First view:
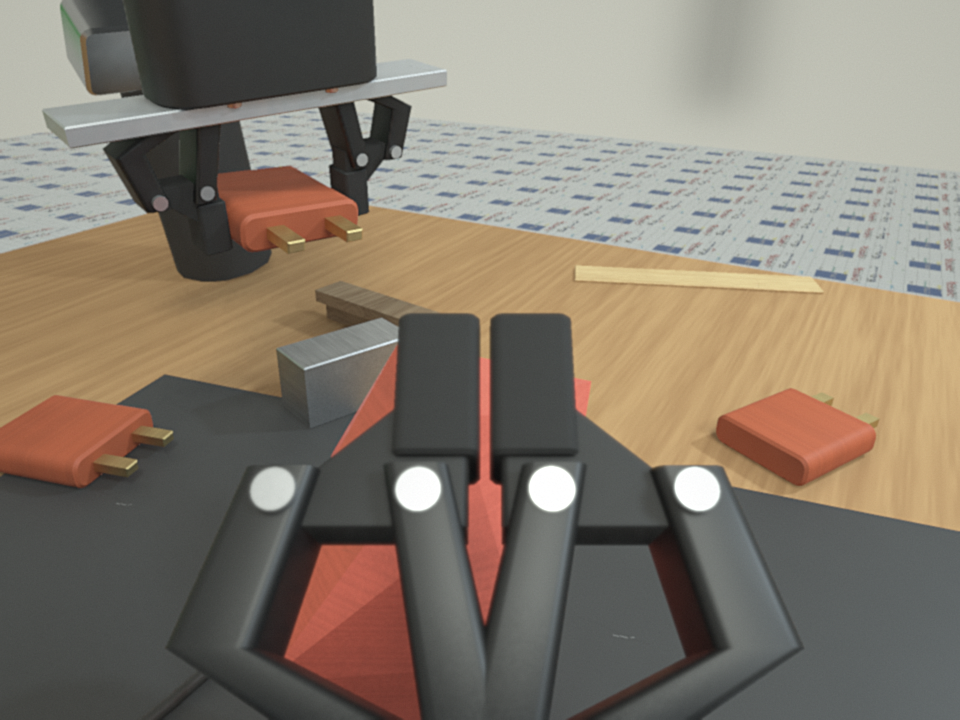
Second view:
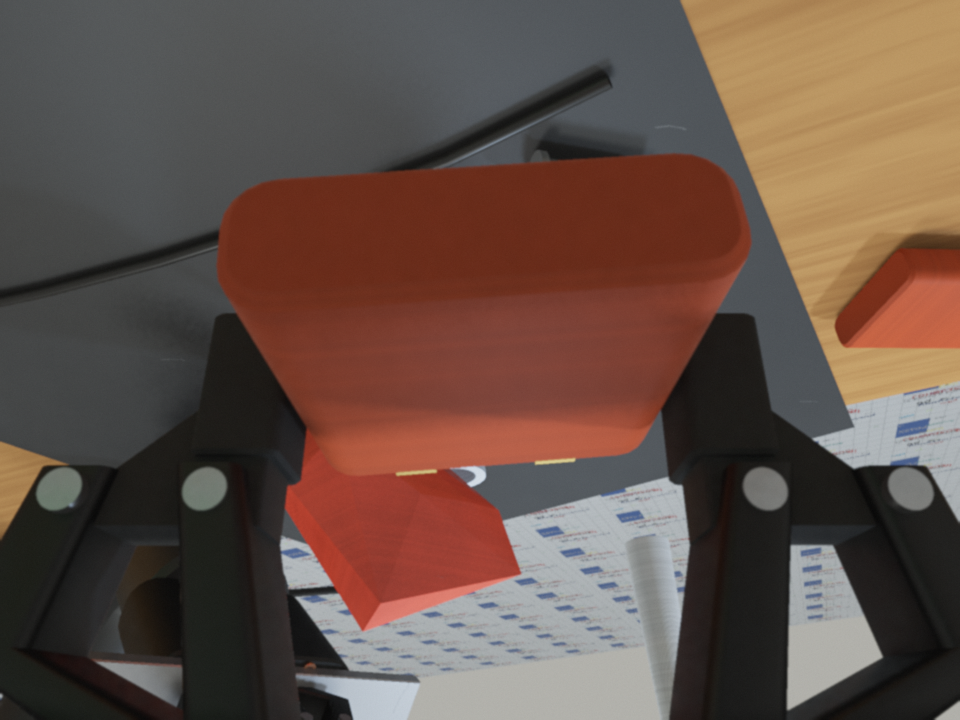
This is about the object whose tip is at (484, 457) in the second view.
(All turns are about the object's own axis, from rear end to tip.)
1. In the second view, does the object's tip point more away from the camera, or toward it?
away
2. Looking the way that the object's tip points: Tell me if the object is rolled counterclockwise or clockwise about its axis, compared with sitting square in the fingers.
counterclockwise
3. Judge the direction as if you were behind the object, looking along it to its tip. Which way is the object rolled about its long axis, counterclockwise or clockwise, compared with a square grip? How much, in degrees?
5° counterclockwise
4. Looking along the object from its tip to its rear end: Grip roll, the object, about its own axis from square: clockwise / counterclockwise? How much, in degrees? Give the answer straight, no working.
5° clockwise
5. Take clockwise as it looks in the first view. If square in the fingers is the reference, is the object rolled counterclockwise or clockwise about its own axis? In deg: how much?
5° clockwise
